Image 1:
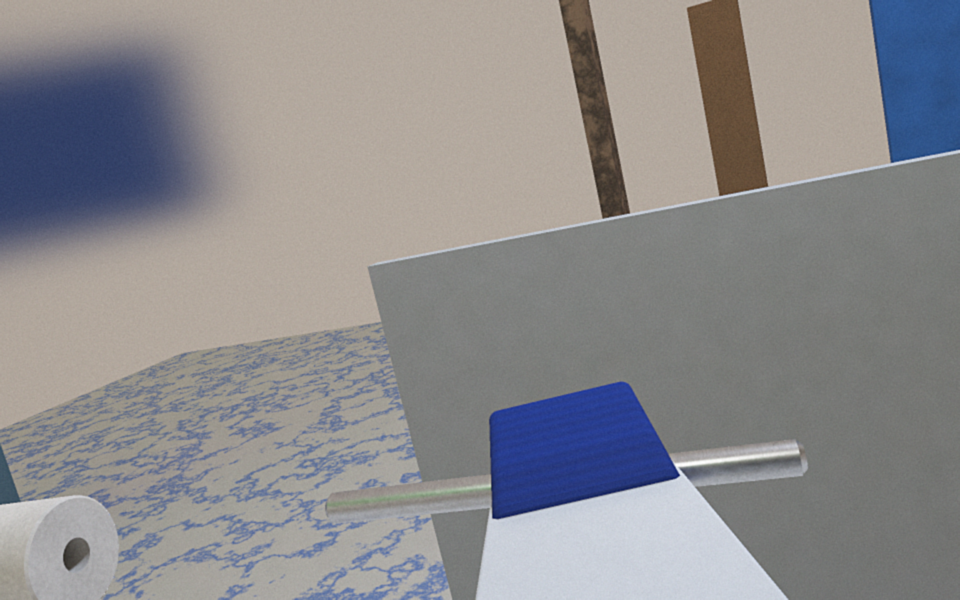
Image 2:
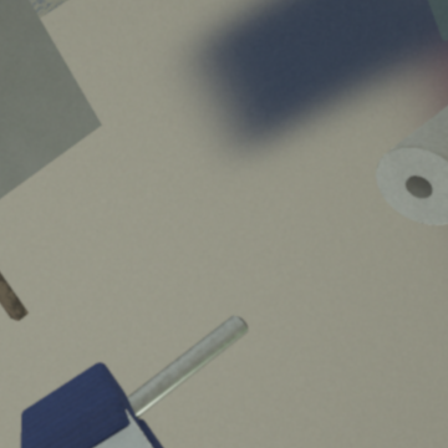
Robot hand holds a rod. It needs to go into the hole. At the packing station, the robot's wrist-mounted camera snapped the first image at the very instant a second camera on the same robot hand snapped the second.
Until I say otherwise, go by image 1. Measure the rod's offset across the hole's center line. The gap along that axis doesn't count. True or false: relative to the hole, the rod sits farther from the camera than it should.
True
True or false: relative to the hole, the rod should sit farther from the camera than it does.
False
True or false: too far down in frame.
False
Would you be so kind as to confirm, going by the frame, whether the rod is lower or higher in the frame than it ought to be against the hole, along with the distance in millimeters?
Higher, 3 mm
